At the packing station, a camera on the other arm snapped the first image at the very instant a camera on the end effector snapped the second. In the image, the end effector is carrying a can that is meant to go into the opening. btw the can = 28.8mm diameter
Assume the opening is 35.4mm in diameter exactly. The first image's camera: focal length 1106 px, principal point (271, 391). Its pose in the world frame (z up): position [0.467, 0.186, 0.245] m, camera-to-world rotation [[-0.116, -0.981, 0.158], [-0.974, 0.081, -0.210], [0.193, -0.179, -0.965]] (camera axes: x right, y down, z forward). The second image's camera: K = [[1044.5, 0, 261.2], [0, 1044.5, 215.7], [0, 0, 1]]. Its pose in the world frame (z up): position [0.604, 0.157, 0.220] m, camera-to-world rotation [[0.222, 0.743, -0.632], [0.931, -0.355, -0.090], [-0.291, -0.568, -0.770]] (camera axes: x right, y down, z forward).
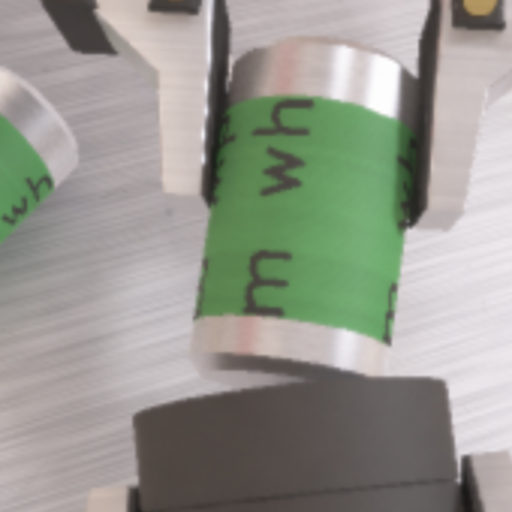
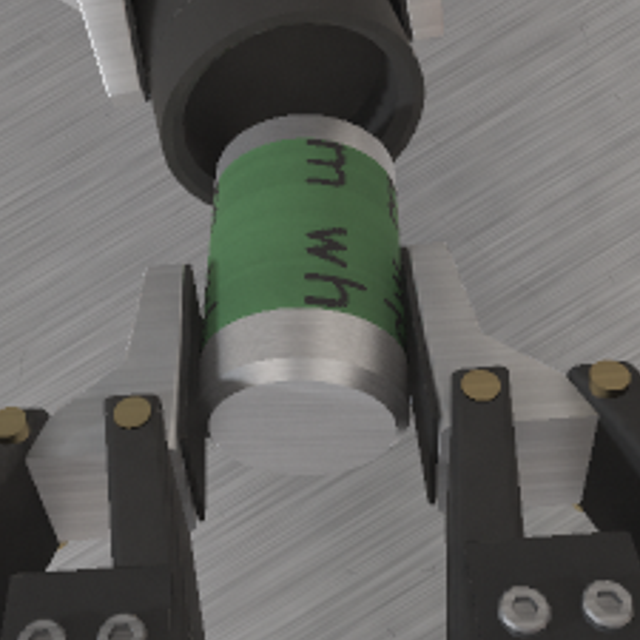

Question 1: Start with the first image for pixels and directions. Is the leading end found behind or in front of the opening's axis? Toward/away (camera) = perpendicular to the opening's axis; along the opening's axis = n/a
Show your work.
The first image: leading end at (284, 386), opening at (289, 402)
The second image: leading end at (305, 171), opening at (294, 122)
Let g be the gap along the axis, d the offset away from the first image's camera, and s the offset to the right in the first image
s ≈ -0.5 mm
In the first image it looks 2.3 mm out along the axis: 0.99 g - 0.1 d = 2.3
In the second image it looks 8.0 mm out along the axis: 0.69 g + 0.71 d - 0.13 s = 8.0
Solving: g = 3.1 mm, d = 8.1 mm
Final answer: Behind
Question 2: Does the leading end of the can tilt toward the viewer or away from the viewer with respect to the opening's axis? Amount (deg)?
0 degrees
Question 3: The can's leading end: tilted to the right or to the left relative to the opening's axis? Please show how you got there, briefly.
Leading end at (284, 386)
30 mm back along its center line: (312, 186)
If it were straight, that would be at (262, 185)
The difference has a component of 50.0 px to the right
At about 6.78 px/mm, that's 50.0 / 6.78 = 7.4 mm
Its rear end leans asin(7.4 / 30) = 14° that way, so its leading end points to the left
Final answer: Left
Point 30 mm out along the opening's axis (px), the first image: (266, 190)
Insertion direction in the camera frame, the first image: [0.11, 0.99, -0.11]
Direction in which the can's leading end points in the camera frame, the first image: [-0.14, 0.98, -0.11]
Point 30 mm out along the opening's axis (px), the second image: (344, 263)
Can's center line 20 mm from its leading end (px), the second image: (304, 267)
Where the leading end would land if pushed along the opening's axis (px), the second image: (300, 157)
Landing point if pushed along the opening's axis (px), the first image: (286, 408)
